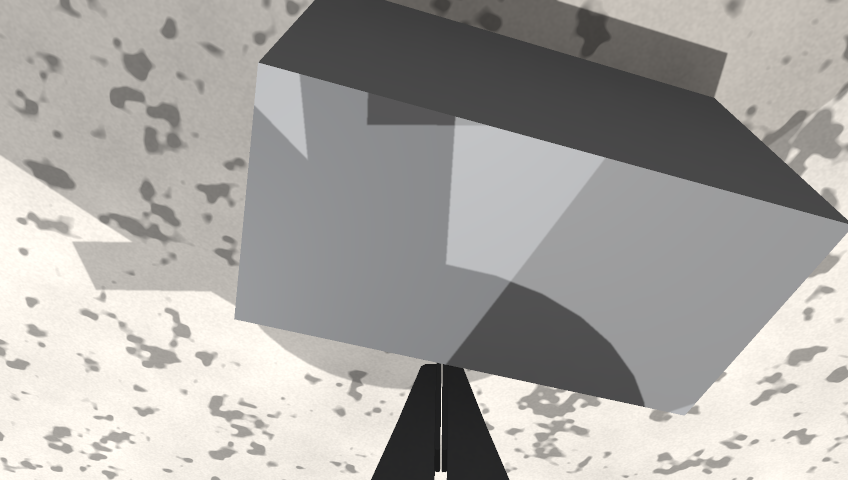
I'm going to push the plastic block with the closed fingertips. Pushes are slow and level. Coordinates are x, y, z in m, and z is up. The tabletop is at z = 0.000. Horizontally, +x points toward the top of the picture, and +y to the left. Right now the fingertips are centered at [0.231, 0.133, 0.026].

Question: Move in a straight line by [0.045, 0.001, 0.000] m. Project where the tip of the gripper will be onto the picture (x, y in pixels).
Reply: [439, 160]

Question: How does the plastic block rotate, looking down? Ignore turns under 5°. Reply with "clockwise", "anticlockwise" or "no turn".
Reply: clockwise

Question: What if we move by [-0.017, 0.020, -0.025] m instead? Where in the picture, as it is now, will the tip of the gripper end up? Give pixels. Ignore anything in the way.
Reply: [359, 339]

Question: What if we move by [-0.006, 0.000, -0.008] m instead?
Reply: [441, 365]

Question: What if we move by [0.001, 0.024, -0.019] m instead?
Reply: [333, 299]
